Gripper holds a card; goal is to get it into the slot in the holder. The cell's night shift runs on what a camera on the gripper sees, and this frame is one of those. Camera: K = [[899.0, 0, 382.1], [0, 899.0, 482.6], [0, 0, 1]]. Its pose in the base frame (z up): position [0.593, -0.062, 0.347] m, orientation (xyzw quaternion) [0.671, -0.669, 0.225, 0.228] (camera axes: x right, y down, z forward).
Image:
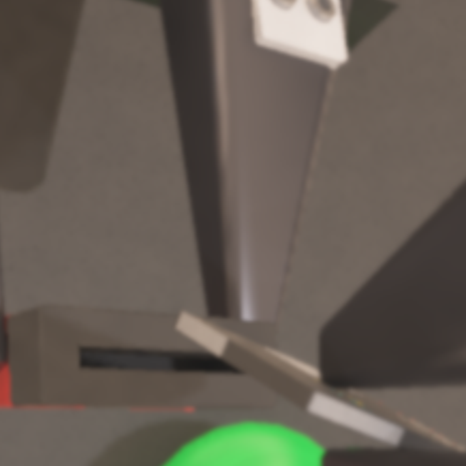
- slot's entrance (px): (169, 360)
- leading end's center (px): (260, 354)
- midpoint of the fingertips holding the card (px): (347, 418)
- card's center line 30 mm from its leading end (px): (395, 433)
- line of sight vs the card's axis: 30°
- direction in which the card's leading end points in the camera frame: [-0.54, -0.37, 0.76]
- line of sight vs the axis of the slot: 25°
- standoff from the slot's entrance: 19 mm
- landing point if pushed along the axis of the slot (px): (191, 361)
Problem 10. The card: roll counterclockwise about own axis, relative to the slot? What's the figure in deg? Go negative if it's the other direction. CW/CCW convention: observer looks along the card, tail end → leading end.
-18
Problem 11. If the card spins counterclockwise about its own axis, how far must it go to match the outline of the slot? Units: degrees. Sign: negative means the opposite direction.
18
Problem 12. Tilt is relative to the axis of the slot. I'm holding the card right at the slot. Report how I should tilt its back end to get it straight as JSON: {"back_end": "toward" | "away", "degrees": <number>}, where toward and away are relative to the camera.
{"back_end": "away", "degrees": 6}
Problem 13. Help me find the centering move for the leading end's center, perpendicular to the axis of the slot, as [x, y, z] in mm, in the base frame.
[-0.1, 3.3, 0.0]
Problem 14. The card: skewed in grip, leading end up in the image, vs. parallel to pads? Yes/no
yes
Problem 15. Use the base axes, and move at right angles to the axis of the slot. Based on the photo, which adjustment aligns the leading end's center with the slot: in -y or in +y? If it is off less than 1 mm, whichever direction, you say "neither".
+y
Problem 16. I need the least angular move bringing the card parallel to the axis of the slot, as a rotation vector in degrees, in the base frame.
[2, 18, 0]
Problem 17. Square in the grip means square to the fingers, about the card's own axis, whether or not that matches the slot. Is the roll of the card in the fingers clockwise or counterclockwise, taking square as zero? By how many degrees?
clockwise, 18°
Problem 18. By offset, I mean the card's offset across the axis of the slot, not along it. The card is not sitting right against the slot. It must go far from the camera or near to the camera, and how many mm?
Near to the camera, by 3 mm.
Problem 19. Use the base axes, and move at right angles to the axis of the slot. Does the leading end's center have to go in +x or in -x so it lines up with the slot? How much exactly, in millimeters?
0 mm
